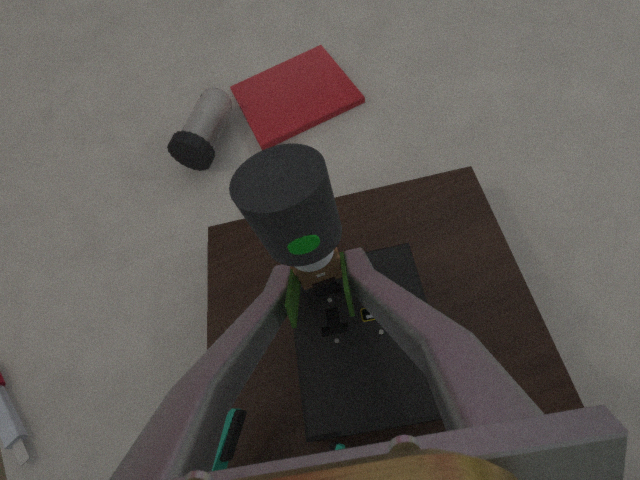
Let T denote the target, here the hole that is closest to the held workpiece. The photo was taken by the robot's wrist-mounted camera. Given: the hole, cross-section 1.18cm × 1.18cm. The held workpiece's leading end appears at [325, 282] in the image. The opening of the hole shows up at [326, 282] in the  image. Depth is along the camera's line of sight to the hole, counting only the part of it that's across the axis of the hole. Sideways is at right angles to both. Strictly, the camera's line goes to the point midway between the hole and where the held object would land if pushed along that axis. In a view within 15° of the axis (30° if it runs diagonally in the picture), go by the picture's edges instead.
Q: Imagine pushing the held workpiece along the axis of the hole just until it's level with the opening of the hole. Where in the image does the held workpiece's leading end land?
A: [325, 282]
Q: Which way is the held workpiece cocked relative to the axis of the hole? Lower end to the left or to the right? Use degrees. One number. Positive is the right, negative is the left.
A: 0
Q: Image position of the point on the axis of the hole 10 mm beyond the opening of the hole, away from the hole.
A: [323, 274]
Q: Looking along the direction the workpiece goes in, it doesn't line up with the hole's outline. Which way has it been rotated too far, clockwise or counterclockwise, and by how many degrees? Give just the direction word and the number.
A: counterclockwise 8
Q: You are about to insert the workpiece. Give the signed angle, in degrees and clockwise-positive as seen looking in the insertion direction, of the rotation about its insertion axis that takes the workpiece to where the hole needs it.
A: +8°
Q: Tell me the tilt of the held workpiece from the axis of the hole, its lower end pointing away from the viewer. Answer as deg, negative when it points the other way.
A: 0
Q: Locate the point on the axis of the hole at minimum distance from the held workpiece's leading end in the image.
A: [326, 282]
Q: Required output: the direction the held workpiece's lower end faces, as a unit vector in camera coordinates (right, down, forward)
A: [0.18, 0.47, 0.86]
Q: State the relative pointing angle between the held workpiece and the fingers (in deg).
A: 51°
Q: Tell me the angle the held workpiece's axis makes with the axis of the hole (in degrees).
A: 0°
